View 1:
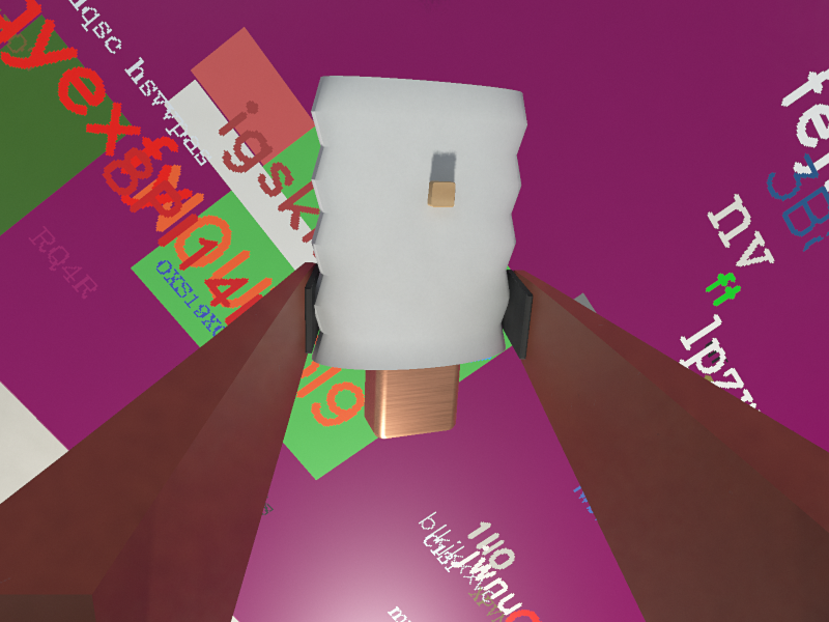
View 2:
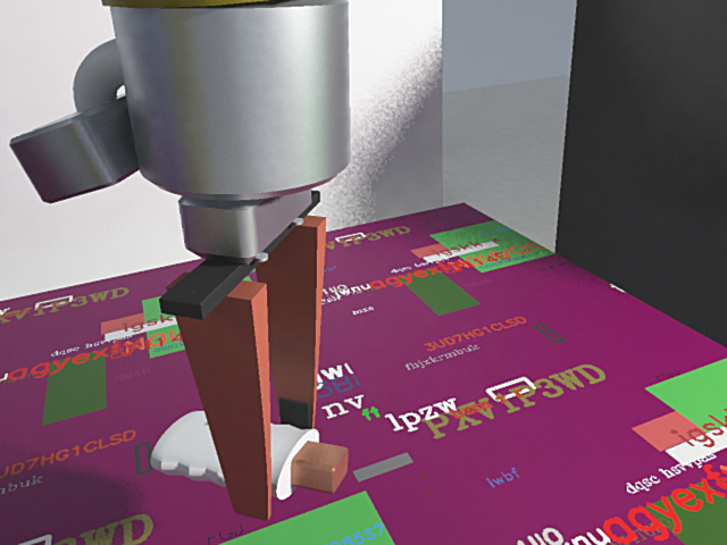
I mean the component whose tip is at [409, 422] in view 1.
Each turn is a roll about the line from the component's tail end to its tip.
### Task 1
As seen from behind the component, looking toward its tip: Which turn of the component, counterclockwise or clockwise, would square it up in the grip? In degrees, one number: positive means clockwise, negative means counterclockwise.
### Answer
17

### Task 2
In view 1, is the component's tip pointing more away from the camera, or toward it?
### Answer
away

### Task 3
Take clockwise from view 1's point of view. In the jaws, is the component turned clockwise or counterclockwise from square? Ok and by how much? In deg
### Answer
counterclockwise, 17°

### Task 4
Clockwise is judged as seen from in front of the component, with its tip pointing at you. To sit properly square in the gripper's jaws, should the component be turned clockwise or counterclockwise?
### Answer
counterclockwise

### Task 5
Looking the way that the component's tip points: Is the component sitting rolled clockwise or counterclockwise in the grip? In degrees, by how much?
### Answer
counterclockwise, 17°
